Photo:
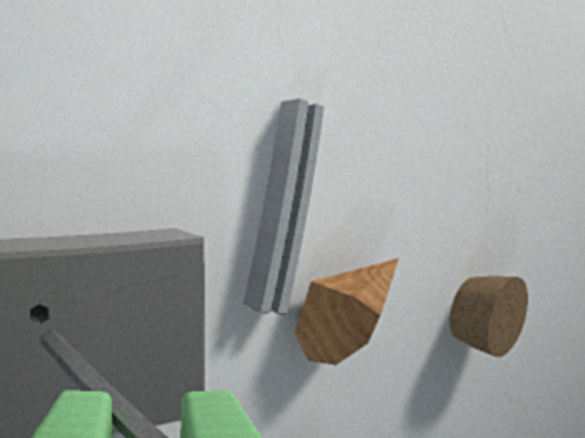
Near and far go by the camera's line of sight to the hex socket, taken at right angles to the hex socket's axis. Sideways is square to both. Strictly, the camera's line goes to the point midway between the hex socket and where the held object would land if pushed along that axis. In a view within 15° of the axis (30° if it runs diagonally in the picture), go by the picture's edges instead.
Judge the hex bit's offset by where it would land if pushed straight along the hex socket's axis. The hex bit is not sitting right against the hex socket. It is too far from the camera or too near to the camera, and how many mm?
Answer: Too far from the camera, by 1.3 mm.
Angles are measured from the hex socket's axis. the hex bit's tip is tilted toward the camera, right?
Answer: yes
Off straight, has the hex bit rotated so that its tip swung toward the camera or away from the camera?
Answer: Toward the camera
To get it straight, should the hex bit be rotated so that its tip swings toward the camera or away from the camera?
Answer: Away from the camera
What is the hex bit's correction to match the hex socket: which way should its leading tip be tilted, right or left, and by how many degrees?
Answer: Right, 7 degrees
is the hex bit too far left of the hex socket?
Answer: yes
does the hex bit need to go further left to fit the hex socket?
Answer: no
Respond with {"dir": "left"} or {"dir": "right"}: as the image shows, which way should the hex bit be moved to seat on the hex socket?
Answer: {"dir": "right"}
